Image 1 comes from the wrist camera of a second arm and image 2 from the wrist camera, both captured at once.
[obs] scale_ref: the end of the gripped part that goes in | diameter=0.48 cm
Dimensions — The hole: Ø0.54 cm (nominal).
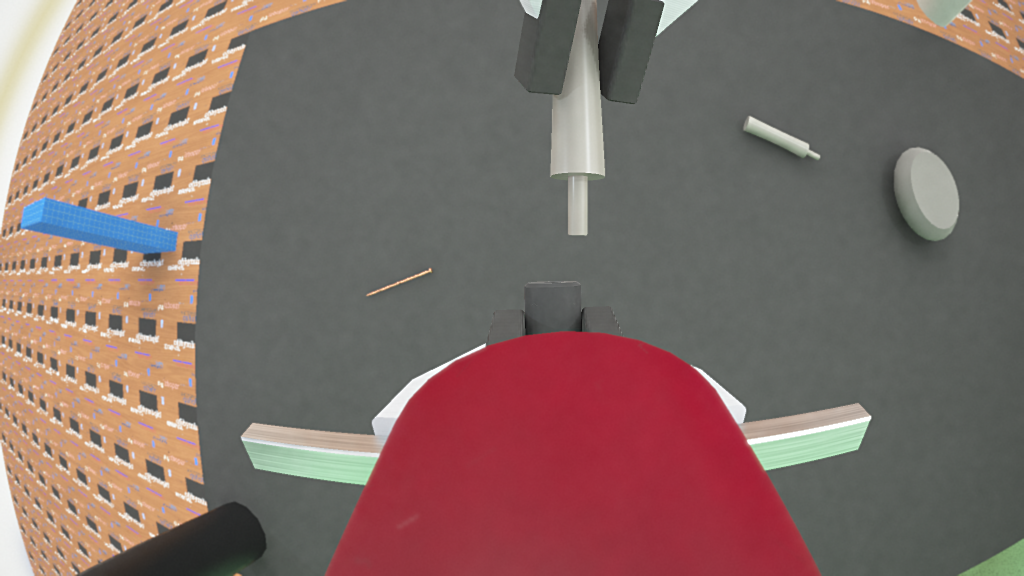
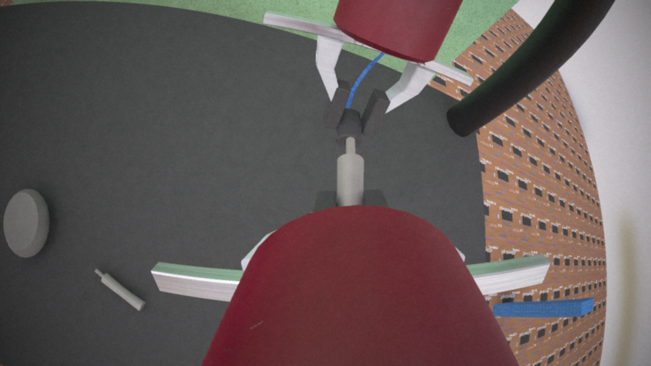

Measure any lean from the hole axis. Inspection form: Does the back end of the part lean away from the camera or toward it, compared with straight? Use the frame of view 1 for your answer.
The back end leans 2.3° toward the camera.
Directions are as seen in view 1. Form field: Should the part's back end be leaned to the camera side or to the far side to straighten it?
The back end should be leaned 2.3° to the far side.
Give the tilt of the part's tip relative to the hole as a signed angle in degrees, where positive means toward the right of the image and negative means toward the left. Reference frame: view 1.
-2.6°
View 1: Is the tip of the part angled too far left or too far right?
Too far left
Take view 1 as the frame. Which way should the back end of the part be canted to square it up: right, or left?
It should be canted left.
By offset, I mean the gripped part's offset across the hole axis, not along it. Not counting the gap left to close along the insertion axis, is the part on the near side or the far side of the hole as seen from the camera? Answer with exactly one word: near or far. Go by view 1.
near
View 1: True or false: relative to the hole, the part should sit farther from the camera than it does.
True
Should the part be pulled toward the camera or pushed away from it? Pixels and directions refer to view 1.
pushed
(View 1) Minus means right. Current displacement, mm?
-7 mm
